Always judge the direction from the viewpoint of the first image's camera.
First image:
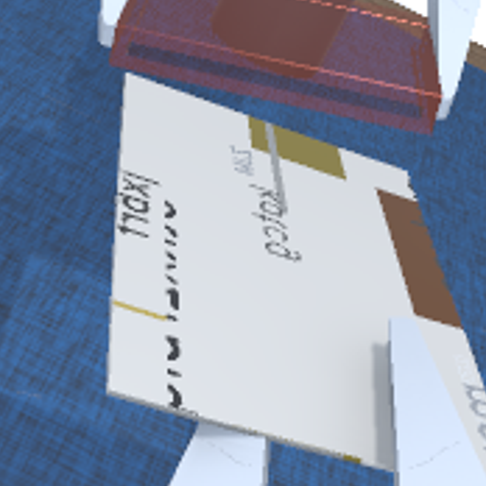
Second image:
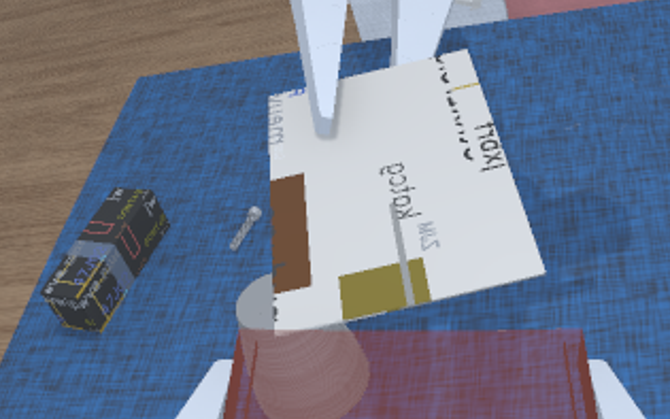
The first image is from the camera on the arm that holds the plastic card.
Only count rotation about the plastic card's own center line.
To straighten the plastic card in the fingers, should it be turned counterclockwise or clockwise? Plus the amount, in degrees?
24.3 degrees counterclockwise
